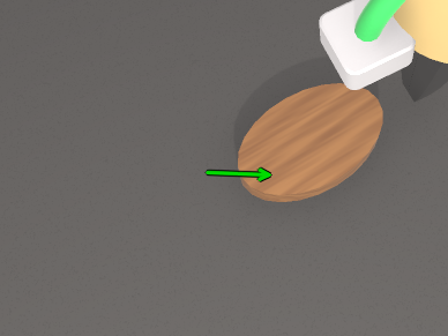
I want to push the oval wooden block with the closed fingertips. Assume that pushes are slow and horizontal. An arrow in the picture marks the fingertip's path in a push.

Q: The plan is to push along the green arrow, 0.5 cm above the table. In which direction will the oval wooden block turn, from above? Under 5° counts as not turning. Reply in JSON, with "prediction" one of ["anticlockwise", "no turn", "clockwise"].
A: {"prediction": "anticlockwise"}
